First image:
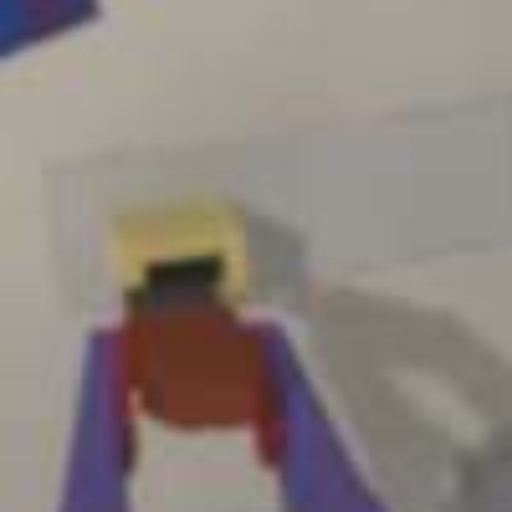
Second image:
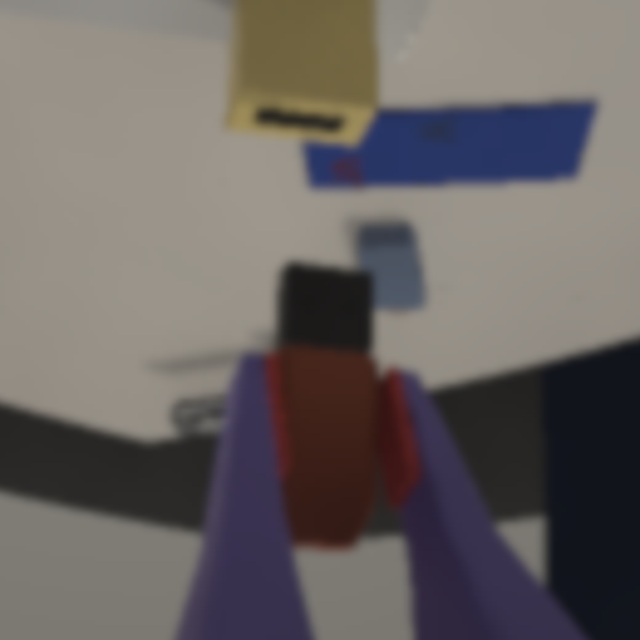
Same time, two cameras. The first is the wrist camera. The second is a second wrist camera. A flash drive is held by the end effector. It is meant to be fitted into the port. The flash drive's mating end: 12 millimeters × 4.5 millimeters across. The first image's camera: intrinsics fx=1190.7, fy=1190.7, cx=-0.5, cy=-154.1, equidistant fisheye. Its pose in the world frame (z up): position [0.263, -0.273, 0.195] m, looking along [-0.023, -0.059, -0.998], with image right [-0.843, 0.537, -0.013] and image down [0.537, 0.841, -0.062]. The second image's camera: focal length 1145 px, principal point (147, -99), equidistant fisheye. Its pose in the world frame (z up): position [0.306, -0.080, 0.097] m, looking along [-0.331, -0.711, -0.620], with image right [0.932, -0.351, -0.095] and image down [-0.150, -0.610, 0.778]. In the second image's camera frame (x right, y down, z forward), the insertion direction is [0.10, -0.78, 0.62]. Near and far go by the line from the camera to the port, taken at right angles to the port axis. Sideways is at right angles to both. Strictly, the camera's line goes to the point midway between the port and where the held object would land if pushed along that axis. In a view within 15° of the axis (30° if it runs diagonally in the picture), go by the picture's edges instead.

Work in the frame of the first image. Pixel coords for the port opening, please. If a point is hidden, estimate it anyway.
(185, 273)

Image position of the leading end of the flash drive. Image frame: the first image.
(168, 301)

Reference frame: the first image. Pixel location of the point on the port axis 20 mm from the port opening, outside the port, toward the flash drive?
(205, 316)

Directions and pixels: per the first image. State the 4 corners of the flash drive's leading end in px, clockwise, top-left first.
(123, 286), (213, 283), (212, 315), (123, 317)

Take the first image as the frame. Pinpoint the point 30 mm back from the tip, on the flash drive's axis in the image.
(202, 384)

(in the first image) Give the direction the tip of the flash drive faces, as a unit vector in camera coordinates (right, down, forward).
[0.01, 0.06, 1.00]

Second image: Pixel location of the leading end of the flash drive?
(325, 271)

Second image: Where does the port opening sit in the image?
(299, 120)

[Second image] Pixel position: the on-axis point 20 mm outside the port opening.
(294, 256)

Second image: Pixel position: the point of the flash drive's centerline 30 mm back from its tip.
(316, 495)

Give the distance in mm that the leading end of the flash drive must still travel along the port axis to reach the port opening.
20.4 mm

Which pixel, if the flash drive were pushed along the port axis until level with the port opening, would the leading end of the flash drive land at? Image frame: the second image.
(328, 134)

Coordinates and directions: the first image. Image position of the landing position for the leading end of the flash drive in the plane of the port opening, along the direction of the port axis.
(151, 258)

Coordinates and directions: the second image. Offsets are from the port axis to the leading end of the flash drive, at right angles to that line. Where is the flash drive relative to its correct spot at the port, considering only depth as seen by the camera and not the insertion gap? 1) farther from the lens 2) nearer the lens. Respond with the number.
1

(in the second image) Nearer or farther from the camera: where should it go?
nearer

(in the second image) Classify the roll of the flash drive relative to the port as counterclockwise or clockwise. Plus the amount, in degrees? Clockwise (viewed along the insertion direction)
clockwise, 6°

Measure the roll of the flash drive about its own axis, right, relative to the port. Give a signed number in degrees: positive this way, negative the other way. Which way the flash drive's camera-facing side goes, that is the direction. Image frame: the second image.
6
